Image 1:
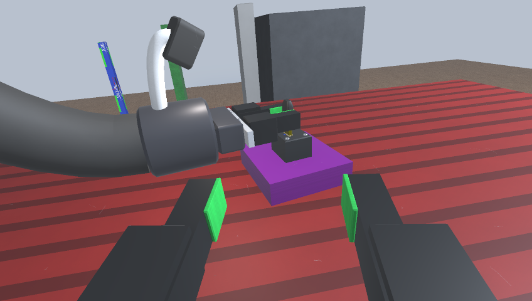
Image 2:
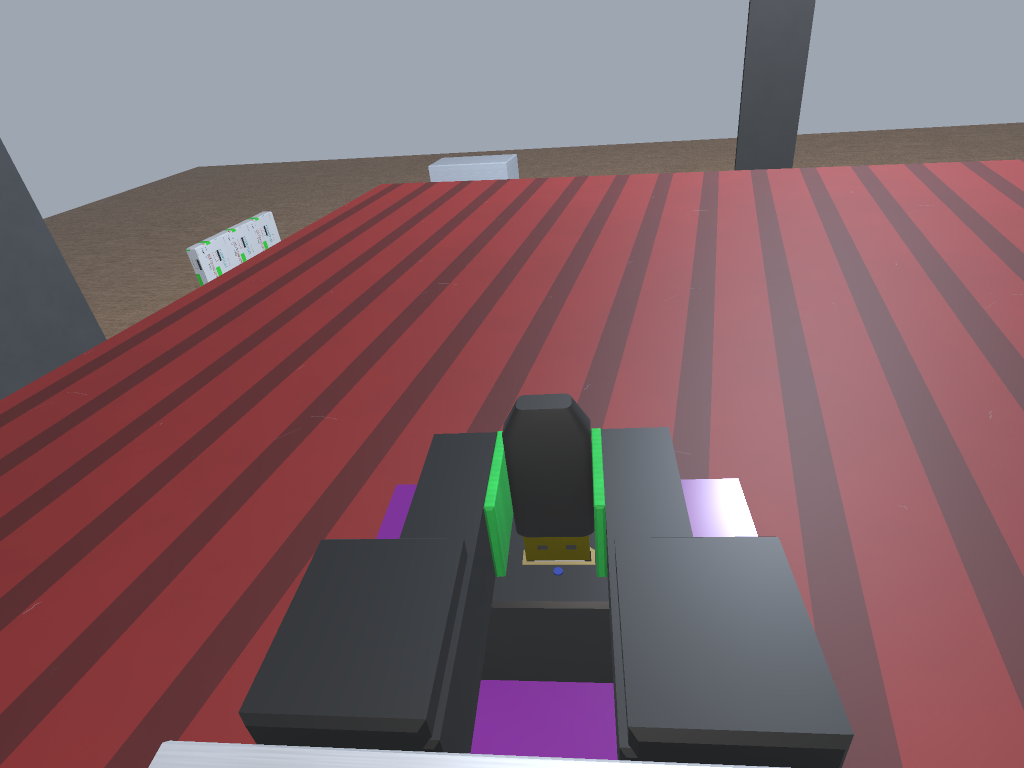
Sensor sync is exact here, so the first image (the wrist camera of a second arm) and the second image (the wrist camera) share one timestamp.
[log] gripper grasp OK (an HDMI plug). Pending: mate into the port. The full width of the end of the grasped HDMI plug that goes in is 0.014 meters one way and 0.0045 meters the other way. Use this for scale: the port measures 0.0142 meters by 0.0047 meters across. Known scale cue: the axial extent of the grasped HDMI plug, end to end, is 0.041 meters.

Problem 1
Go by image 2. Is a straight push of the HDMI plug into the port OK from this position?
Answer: Yes. It's lined up and straight, so guide it straight in.
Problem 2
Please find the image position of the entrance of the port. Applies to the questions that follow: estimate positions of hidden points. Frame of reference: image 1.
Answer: (288, 133)
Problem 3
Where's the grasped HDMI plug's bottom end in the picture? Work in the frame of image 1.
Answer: (288, 133)
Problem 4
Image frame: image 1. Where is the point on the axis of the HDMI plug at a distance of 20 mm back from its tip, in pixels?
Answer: (287, 117)
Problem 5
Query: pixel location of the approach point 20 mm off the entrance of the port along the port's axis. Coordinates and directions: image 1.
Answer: (288, 117)
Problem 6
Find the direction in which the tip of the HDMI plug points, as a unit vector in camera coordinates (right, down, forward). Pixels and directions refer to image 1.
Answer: [0.07, 0.89, 0.44]
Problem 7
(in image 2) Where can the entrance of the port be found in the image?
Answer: (558, 553)
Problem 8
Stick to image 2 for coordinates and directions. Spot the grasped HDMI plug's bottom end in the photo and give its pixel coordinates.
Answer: (558, 553)
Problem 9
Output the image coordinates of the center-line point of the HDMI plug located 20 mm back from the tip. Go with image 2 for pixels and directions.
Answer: (551, 485)
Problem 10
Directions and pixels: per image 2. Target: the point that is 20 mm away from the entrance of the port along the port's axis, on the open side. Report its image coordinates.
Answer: (552, 485)
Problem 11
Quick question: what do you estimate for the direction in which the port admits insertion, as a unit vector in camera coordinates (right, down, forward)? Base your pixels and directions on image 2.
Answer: [0.11, 0.84, 0.53]
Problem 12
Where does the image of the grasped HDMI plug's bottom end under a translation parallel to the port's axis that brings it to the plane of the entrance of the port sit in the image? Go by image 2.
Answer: (558, 553)
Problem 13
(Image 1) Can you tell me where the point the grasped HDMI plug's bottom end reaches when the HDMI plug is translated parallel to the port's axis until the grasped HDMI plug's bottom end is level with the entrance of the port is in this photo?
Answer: (288, 133)
